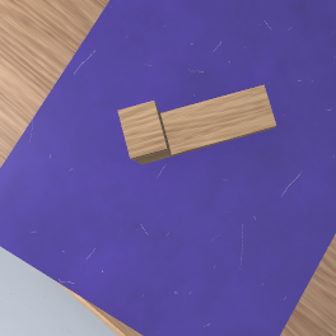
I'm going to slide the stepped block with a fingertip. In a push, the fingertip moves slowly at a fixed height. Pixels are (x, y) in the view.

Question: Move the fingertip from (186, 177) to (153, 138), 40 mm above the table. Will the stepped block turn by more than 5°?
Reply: Yes
